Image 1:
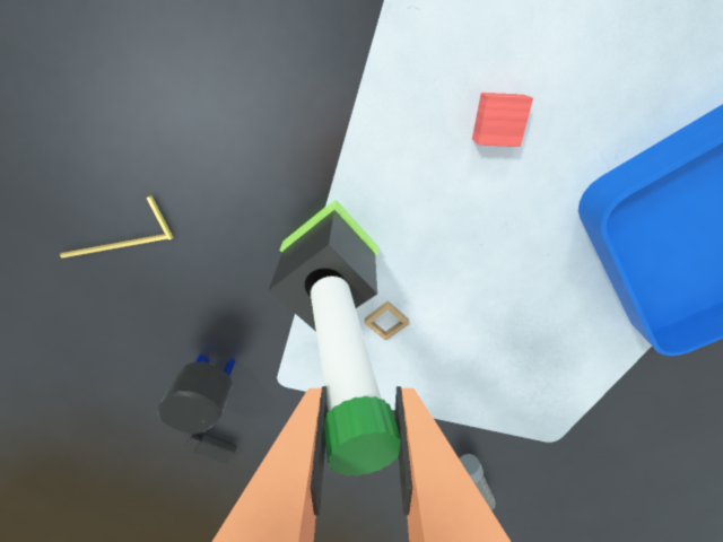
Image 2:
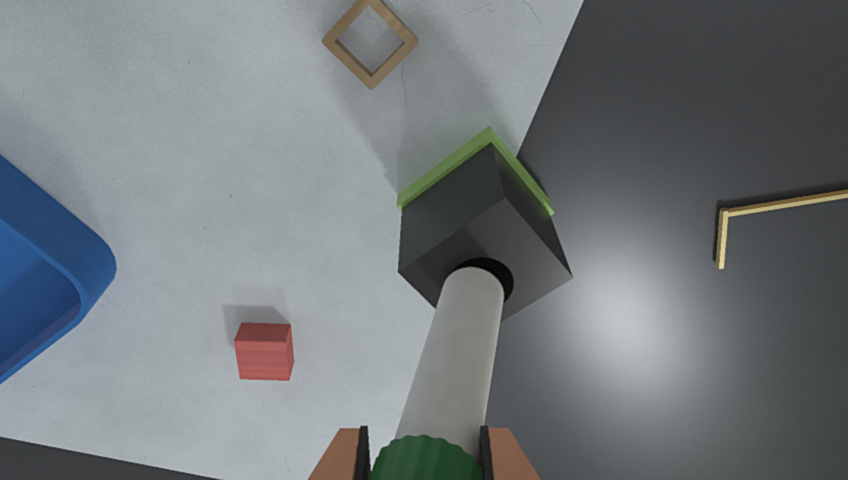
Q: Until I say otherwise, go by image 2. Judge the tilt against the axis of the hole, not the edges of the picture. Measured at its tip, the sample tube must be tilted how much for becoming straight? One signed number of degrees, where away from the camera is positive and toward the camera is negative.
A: -5°
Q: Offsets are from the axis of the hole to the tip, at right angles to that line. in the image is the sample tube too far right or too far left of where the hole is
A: too far left
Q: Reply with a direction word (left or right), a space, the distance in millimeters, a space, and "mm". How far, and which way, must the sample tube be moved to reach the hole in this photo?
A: right 2 mm
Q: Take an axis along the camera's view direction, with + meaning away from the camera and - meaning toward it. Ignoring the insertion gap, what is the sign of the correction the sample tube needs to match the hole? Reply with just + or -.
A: +
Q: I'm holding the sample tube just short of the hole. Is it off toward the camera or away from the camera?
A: It's off toward the camera.
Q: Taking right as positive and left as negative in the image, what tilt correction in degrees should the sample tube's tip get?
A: -11°
